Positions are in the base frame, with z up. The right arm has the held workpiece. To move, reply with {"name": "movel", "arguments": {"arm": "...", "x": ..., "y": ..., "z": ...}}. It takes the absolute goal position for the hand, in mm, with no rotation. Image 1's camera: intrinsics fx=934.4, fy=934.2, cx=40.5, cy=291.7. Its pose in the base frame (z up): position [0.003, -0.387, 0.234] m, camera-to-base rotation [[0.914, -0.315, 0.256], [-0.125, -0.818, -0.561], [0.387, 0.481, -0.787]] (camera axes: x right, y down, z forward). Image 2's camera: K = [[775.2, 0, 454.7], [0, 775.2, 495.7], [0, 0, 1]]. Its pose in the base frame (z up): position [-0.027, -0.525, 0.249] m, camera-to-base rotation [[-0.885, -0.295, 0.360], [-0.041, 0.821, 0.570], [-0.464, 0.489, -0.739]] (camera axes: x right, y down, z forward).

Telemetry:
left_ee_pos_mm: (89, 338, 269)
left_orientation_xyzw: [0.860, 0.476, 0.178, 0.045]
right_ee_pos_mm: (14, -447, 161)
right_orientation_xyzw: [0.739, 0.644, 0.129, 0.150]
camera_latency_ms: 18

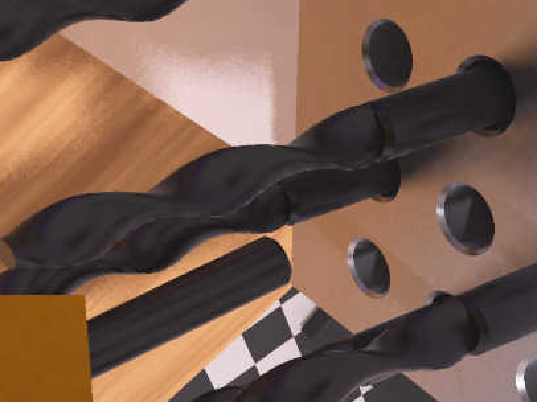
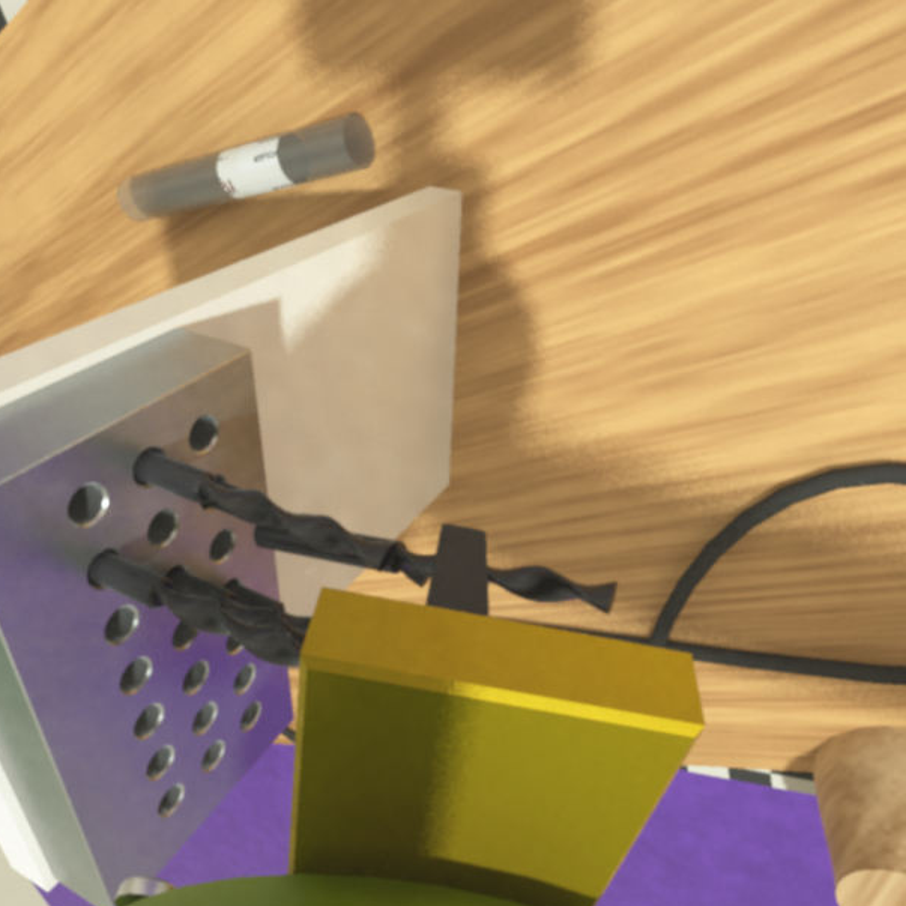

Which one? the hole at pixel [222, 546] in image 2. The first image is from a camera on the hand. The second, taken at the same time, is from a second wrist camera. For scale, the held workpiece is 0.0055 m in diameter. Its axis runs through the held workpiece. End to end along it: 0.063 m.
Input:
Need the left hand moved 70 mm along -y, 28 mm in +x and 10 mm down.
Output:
{"name": "movel", "arguments": {"arm": "left", "x": 117, "y": 268, "z": 259}}
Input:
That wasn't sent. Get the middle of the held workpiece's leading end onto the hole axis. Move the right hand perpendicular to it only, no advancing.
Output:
{"name": "movel", "arguments": {"arm": "right", "x": 14, "y": -432, "z": 154}}
